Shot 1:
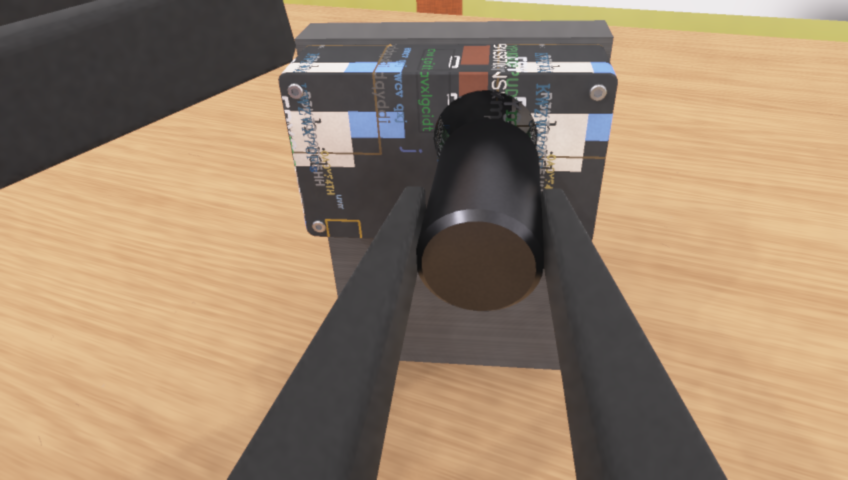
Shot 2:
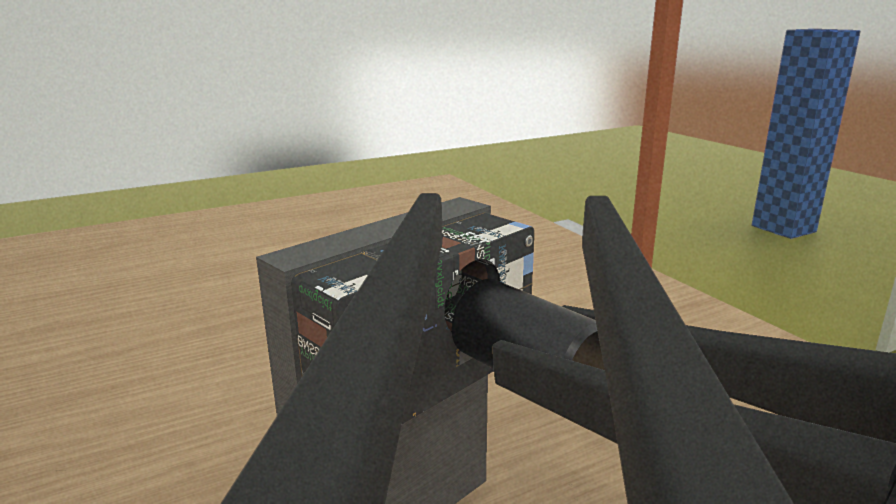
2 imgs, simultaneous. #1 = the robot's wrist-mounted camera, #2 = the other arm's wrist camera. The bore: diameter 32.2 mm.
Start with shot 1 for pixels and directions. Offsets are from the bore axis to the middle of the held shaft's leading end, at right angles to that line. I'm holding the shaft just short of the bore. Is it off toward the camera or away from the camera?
It's off away from the camera.
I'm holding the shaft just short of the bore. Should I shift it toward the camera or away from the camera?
I should shift it toward the camera.
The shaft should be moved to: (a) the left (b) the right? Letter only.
a
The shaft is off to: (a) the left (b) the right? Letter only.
b
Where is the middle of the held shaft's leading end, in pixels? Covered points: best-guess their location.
(488, 162)
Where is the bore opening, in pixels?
(485, 139)
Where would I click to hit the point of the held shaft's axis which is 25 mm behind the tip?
(484, 204)
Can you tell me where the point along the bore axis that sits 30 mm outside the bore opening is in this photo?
(482, 188)
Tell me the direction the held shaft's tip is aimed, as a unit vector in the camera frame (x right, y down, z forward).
[0.14, -0.58, 0.80]
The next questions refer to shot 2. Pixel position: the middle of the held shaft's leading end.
(477, 314)
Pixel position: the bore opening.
(473, 298)
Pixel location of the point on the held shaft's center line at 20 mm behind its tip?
(514, 332)
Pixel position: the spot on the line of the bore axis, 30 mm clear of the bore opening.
(533, 323)
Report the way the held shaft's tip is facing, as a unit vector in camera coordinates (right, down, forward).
[-0.68, -0.27, 0.69]
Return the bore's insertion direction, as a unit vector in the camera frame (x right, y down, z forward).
[-0.70, -0.26, 0.67]
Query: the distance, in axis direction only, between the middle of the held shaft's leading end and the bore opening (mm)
0.5
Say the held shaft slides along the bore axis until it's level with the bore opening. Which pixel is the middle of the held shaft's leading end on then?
(476, 314)
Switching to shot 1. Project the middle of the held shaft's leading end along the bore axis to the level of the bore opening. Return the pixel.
(489, 161)
